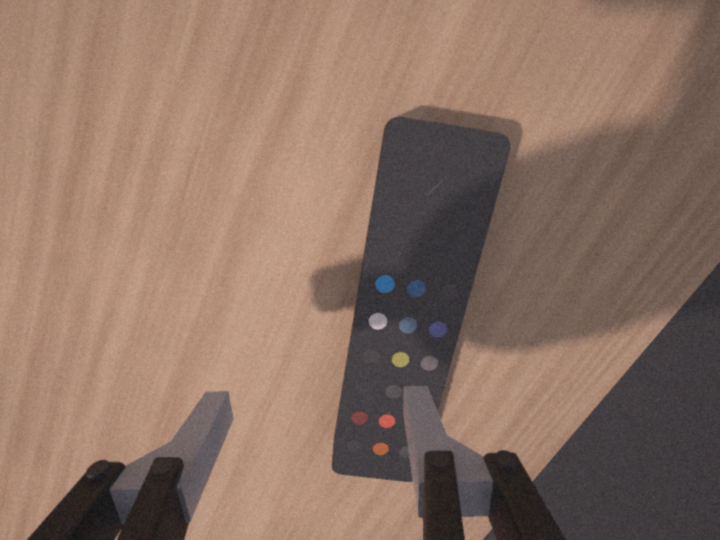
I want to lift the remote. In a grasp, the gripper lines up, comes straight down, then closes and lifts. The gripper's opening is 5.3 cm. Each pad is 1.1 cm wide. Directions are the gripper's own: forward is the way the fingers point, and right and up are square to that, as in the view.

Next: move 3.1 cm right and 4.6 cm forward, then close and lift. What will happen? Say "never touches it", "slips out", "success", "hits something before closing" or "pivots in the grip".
success

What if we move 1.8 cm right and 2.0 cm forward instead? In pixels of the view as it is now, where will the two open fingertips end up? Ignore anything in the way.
(299, 366) and (449, 362)

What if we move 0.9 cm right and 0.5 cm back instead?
(257, 416) and (436, 411)
